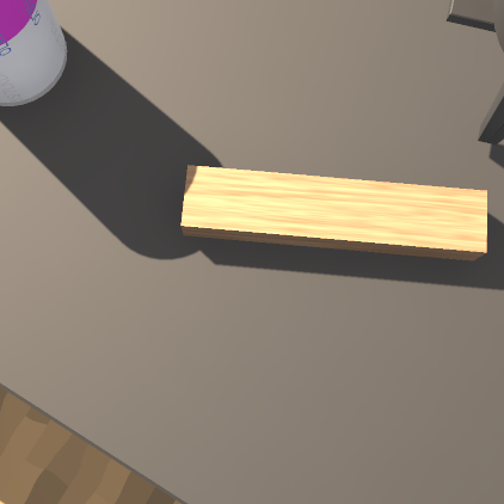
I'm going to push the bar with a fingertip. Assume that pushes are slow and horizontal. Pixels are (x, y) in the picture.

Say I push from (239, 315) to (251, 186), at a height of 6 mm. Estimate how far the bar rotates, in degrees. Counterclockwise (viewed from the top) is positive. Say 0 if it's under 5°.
-22
